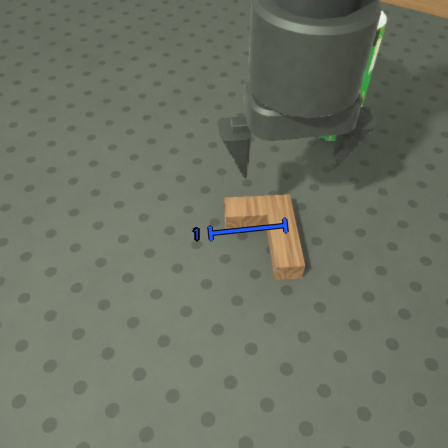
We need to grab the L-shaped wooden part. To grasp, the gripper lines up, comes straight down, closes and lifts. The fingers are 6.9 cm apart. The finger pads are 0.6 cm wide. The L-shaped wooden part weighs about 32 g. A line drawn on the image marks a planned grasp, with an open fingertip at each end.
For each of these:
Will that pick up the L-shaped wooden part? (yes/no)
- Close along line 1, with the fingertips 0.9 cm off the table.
no
